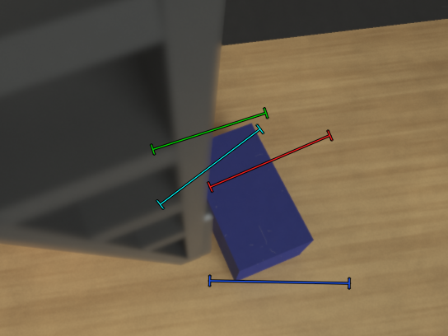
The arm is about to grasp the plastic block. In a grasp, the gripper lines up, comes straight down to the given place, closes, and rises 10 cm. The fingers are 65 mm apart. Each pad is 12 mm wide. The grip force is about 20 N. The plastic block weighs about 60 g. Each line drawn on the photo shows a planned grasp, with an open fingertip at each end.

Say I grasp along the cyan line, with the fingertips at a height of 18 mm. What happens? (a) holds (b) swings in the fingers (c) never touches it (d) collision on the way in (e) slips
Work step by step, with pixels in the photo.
Open fingertips: (160, 204) and (260, 129)
Way in: clear.
The fingers overlap it by 12 mm from their tips.
Width at the pads: 37 mm
Once gripped, the pads press on it about 5° from head-on.
Weight: about 60 g
Center of mass: (243, 202), 26 mm horizontally from the middle of where it's gripped
The pads can hold that.
Answer: a
